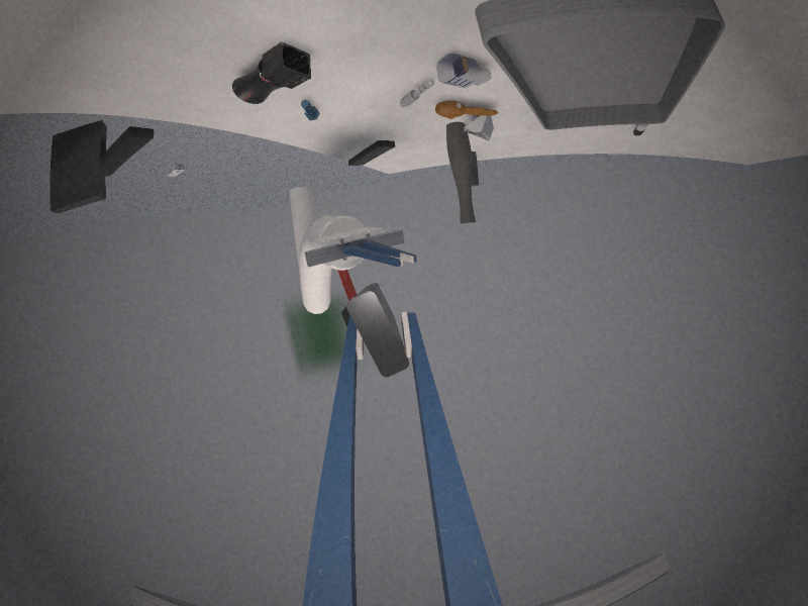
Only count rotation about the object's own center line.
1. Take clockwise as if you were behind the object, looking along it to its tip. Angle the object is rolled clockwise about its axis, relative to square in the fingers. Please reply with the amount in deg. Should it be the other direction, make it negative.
-24
